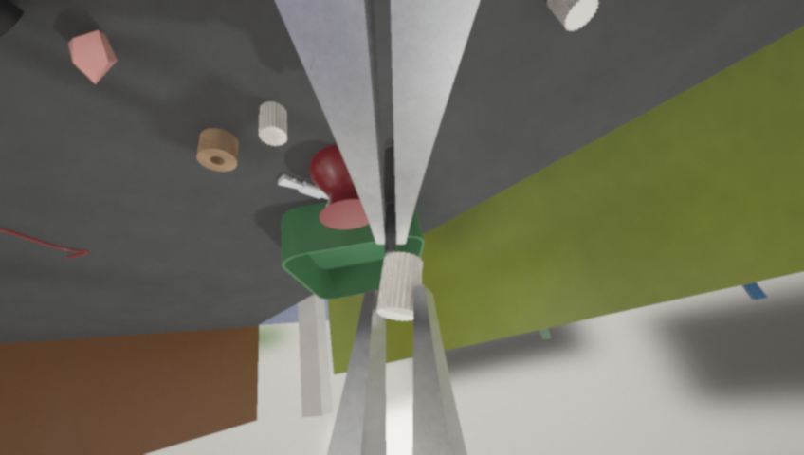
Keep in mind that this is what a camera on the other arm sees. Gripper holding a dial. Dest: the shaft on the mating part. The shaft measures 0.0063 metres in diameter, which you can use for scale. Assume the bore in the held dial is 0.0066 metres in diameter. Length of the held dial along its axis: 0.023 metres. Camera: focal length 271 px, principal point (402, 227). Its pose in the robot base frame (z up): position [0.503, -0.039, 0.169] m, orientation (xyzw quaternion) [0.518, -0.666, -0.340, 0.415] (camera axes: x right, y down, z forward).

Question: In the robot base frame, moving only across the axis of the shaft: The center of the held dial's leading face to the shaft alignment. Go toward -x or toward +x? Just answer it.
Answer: -x
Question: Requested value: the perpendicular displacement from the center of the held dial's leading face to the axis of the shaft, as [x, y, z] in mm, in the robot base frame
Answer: [-12.9, 7.9, -1.0]
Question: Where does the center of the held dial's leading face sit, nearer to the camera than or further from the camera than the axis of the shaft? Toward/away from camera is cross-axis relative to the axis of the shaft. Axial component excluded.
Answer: nearer
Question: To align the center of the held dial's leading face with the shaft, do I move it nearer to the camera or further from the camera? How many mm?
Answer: 13.9 mm further
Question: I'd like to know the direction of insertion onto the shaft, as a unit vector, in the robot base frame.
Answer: [-0.04, -0.20, -0.98]
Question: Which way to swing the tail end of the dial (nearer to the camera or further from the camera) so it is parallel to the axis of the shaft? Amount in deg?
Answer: 7° further
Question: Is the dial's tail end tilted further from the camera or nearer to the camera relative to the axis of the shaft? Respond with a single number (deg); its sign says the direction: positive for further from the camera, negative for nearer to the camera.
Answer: -7
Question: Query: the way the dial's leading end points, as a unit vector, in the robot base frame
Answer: [-0.18, -0.27, -0.94]
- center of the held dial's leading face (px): (403, 261)
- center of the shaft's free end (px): (390, 254)
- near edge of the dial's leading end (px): (403, 252)
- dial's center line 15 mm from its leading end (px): (399, 294)
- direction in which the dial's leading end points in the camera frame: [0.10, -0.82, 0.56]
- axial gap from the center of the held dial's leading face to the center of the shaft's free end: 8.8 mm
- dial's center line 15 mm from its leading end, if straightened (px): (403, 295)
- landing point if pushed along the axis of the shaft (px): (403, 243)
